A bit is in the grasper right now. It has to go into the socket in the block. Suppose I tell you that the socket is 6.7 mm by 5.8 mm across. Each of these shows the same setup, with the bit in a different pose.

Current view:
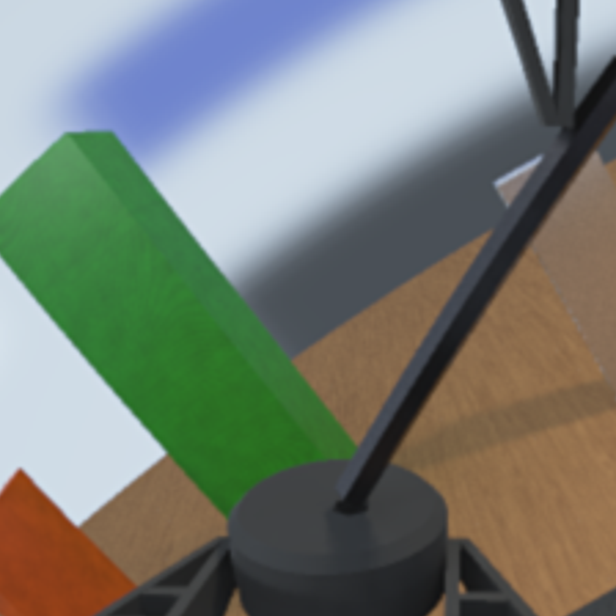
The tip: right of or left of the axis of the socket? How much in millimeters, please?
left, 0.2 mm

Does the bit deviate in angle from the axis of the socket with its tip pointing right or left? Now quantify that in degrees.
left, 31°
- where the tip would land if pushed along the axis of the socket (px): (350, 506)

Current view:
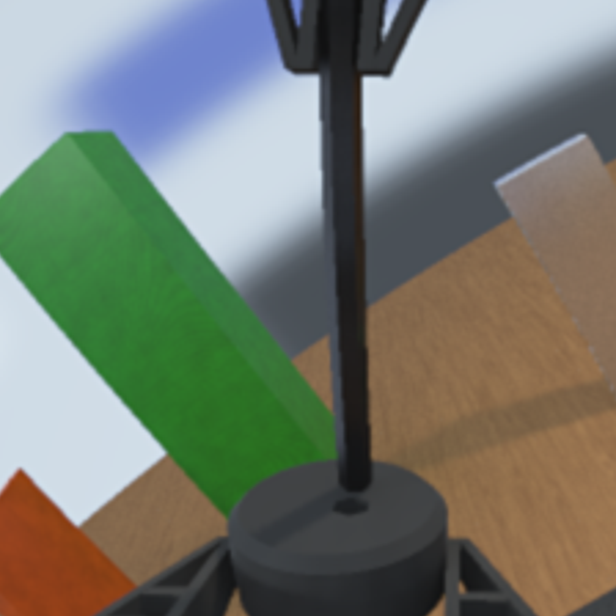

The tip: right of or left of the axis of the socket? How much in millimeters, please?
right, 1.0 mm
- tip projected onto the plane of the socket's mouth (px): (356, 487)

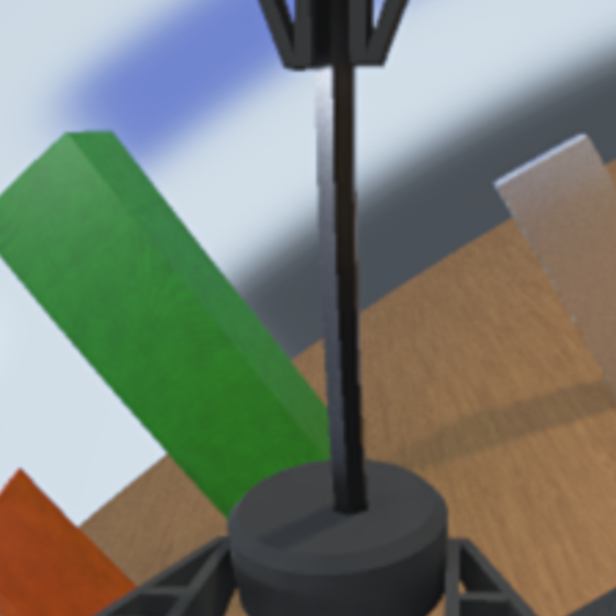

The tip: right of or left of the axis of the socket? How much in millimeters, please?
0.0 mm

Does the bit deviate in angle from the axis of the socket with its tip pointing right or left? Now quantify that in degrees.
0°
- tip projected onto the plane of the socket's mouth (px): (351, 506)

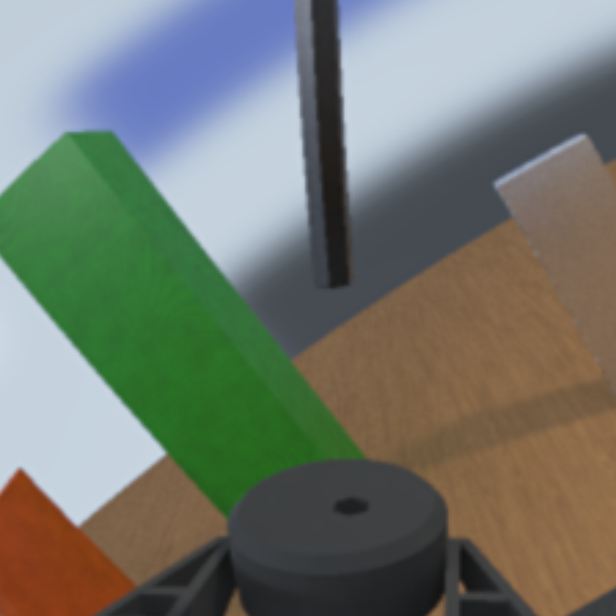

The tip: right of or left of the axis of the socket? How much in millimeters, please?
left, 0.8 mm

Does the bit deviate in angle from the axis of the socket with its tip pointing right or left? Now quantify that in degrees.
right, 2°
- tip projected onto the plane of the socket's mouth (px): (347, 518)
